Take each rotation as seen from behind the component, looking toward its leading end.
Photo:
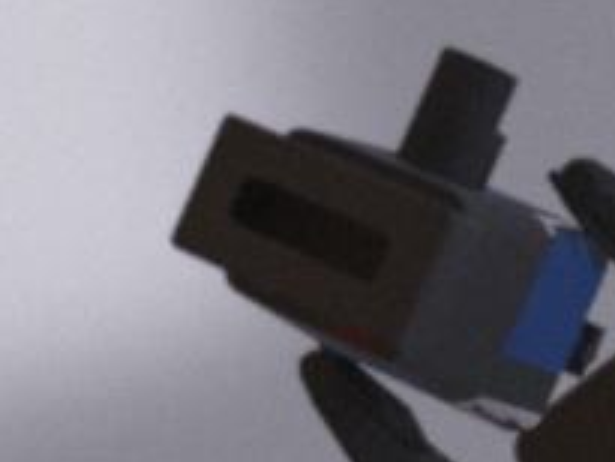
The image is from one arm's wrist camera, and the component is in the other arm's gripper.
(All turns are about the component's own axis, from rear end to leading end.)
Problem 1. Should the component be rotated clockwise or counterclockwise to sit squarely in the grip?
Counterclockwise
